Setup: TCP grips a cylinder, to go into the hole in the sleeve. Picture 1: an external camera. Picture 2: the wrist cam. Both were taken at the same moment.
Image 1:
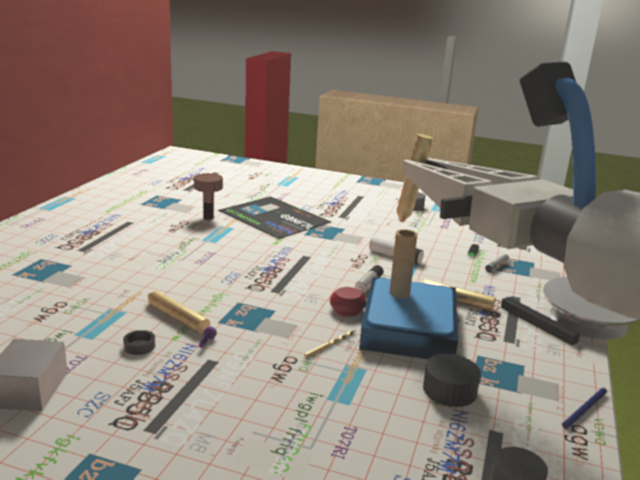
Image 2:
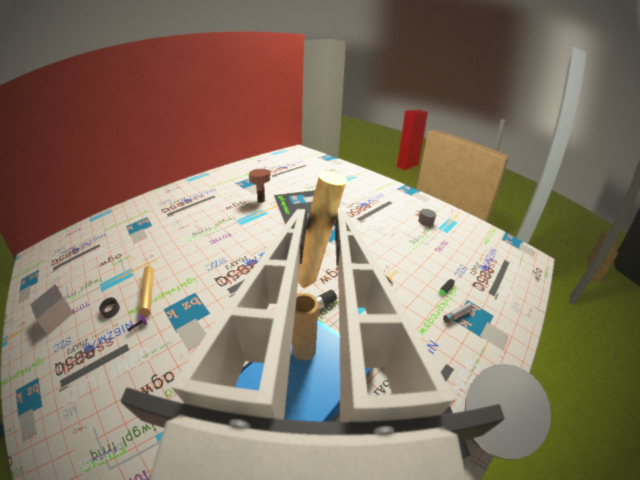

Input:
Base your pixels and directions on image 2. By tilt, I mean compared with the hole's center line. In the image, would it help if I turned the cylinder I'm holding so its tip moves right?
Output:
Yes
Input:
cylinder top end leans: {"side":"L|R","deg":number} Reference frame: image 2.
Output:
{"side":"R","deg":11}
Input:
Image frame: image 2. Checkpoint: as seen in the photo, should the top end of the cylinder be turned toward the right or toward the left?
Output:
left
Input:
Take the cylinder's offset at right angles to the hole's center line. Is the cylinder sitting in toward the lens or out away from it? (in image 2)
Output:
out
